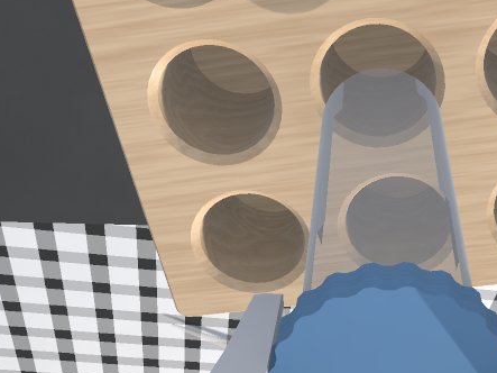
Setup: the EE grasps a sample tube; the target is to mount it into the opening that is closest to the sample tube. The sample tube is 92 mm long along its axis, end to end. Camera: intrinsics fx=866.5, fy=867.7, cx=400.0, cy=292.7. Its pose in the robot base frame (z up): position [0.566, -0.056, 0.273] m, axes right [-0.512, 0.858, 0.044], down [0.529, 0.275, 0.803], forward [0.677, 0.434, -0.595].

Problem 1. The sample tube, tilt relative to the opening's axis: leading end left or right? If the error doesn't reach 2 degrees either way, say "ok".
ok

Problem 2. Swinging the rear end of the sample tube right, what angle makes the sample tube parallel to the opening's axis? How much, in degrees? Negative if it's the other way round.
-1.4

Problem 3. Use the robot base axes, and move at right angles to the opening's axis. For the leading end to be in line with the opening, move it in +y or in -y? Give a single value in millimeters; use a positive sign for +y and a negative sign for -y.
-3.3

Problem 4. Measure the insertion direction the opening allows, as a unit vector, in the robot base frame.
[0.25, 0.19, -0.95]

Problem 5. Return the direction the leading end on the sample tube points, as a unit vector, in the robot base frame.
[0.28, 0.18, -0.94]

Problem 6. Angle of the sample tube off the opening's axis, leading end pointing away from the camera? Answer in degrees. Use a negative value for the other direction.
+1.5

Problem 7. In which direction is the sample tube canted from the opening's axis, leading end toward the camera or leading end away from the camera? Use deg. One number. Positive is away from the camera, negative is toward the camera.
+1.5

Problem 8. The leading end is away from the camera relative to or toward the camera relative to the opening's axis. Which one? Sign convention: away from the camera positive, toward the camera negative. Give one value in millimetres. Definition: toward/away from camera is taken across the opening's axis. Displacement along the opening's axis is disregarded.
+4.7

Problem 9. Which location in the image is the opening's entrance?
[377, 85]

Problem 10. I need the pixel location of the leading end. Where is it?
[382, 125]

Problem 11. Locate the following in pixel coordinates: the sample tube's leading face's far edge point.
[380, 174]

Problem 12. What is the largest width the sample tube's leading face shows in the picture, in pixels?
108

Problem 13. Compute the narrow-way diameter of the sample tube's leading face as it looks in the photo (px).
101

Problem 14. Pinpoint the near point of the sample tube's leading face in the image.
[384, 72]

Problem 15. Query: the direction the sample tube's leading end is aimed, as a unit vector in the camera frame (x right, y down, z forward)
[-0.03, -0.56, 0.83]

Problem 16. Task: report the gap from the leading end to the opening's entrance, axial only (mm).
11.5

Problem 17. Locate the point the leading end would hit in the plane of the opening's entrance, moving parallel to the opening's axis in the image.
[382, 104]

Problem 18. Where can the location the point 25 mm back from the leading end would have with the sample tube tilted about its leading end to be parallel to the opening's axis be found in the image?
[380, 176]
